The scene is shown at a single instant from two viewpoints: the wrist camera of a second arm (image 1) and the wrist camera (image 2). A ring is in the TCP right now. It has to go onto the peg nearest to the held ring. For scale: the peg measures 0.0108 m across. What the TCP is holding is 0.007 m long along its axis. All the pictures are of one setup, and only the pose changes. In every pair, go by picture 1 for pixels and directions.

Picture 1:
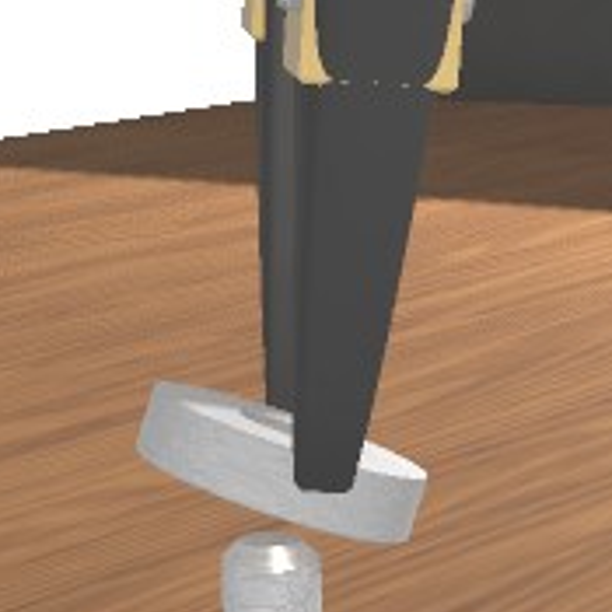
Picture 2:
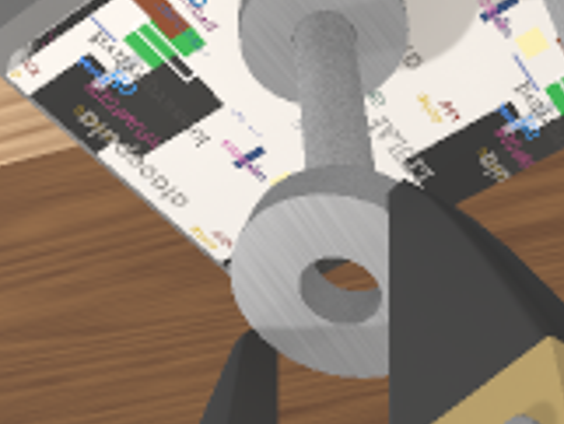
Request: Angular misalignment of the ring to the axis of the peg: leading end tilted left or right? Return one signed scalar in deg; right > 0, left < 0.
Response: -19
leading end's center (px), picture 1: x=269, y=493
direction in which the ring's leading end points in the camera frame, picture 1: [-0.30, 0.95, 0.04]

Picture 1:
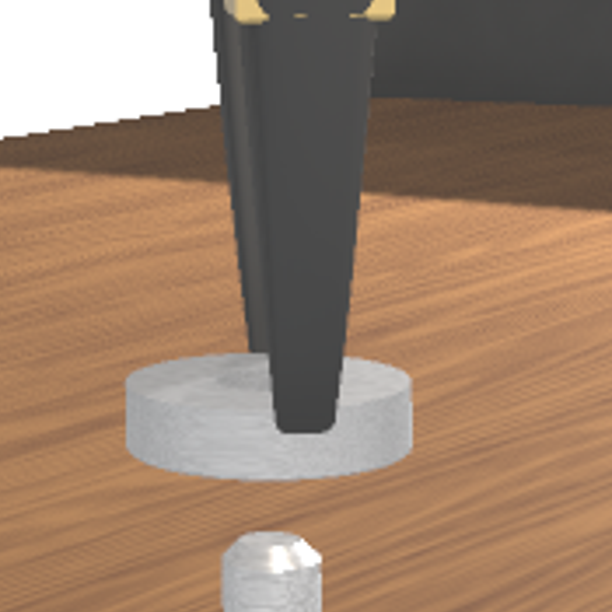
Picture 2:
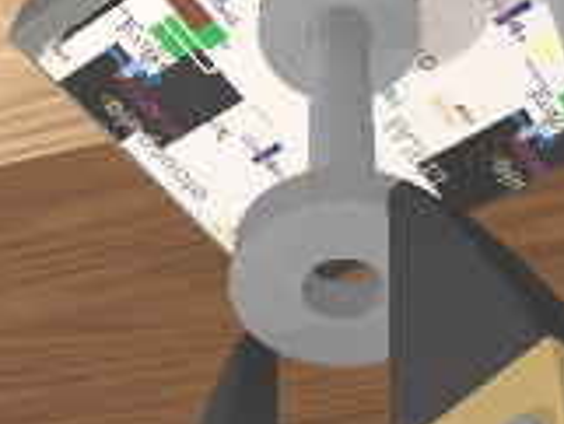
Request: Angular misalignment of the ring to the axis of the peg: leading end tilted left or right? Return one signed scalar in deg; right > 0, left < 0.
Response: 0
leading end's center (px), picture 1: x=268, y=446
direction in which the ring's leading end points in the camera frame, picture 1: [0.04, 1.00, 0.09]

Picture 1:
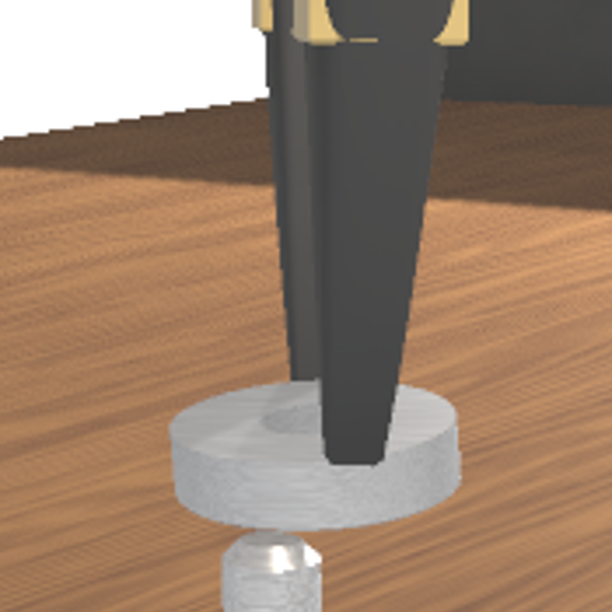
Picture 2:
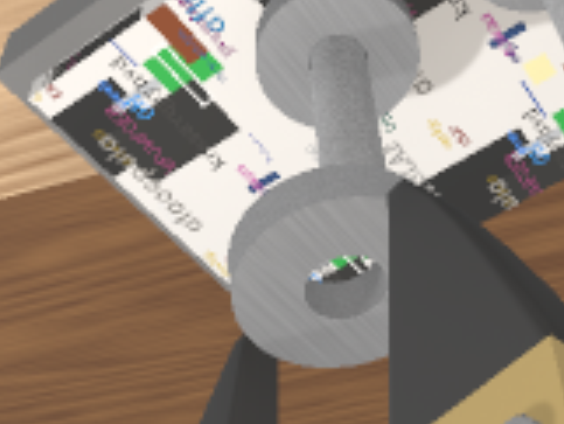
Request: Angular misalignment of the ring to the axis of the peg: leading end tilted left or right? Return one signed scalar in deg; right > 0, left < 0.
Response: 3
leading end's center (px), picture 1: x=316, y=484
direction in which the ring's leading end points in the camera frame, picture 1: [0.10, 0.98, 0.15]

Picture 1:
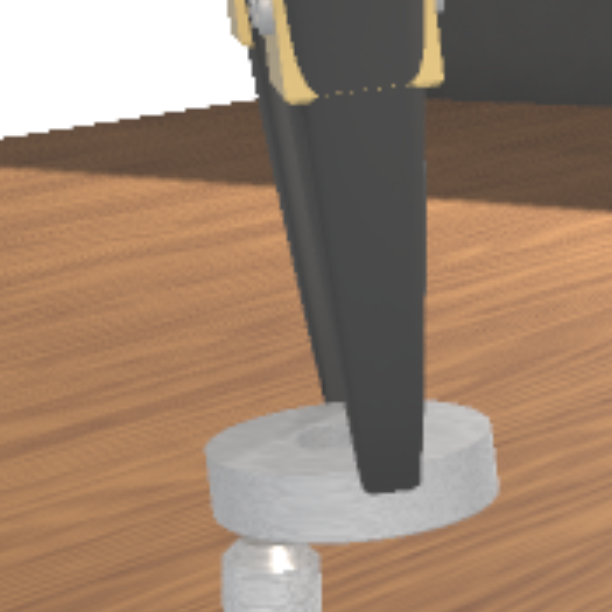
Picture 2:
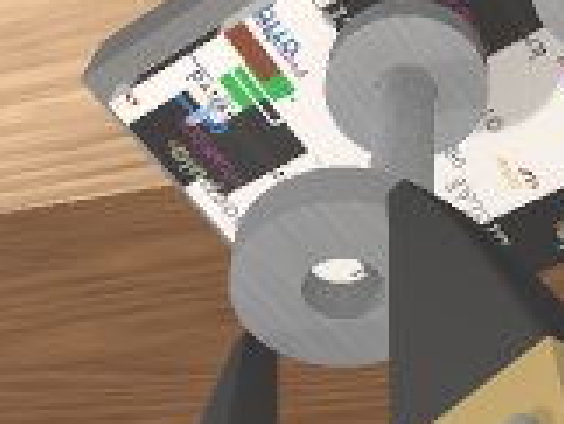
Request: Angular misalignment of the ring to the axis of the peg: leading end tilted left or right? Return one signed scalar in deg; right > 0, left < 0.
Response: 6
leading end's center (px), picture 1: x=354, y=501
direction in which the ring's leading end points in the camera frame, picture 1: [0.14, 0.99, 0.10]

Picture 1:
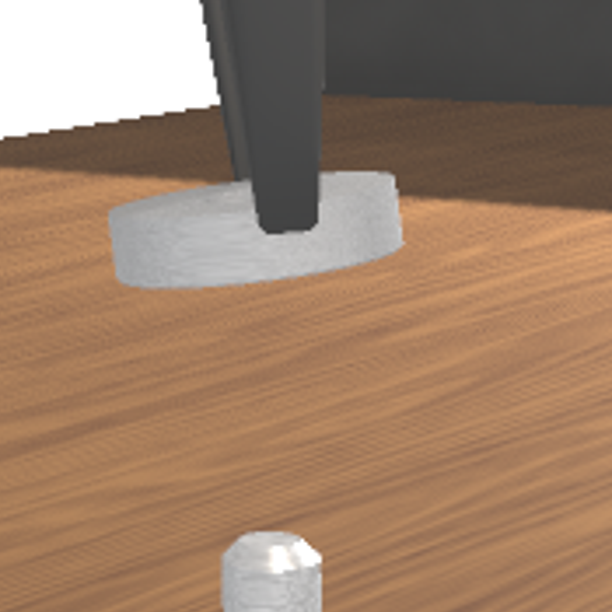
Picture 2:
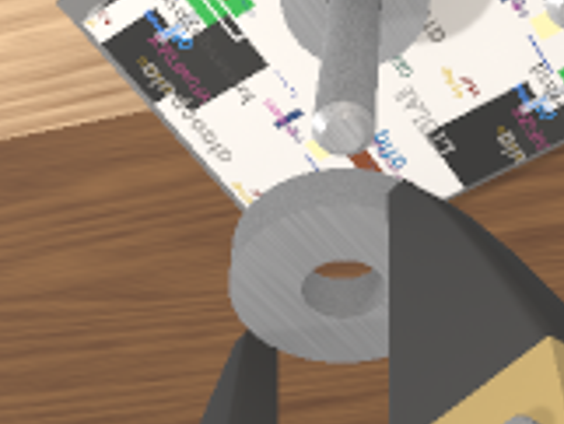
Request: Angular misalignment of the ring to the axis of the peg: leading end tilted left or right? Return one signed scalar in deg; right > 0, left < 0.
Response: 6
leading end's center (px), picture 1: x=258, y=262
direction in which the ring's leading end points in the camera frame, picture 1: [0.14, 0.99, 0.05]

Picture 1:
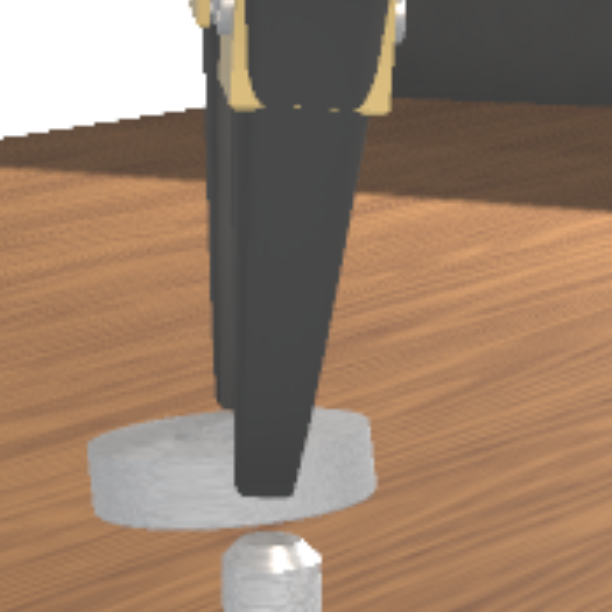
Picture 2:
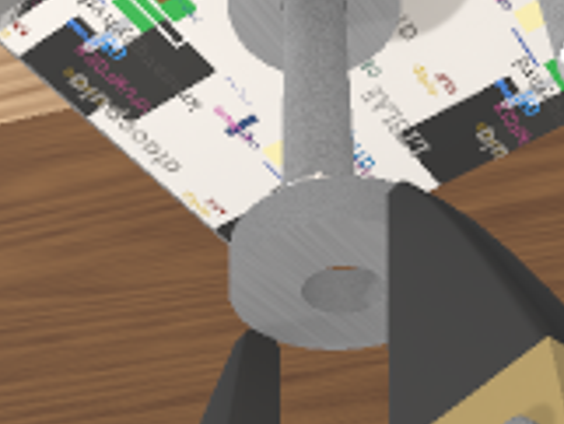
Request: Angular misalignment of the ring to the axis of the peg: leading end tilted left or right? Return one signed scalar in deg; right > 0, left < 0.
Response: 5
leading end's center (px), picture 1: x=234, y=499
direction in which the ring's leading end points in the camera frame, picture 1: [0.11, 0.99, 0.02]
